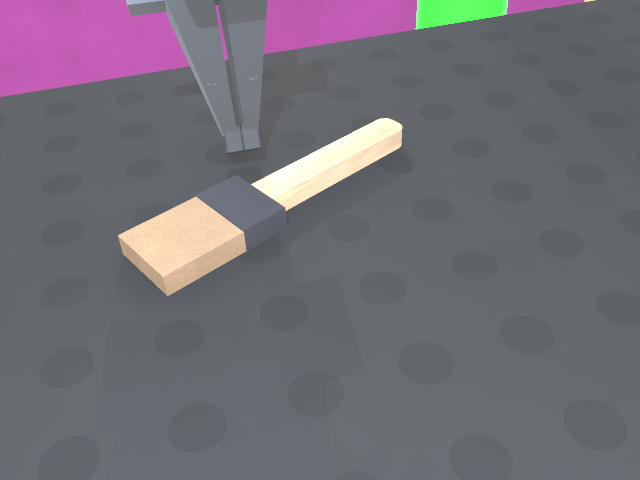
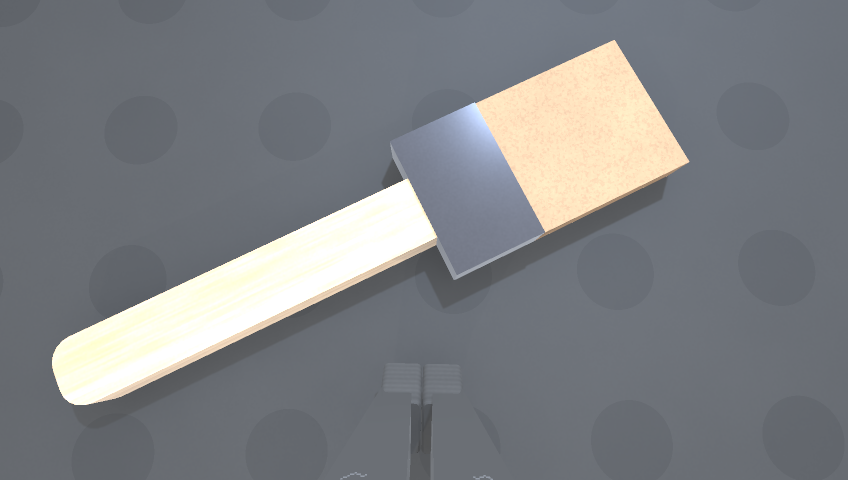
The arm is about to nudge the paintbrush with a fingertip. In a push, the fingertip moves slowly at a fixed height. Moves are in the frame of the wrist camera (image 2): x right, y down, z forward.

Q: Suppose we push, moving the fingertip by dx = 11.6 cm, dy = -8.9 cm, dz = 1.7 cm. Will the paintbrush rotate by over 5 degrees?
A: No

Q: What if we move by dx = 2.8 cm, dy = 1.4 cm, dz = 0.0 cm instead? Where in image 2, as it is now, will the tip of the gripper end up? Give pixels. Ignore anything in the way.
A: (530, 442)
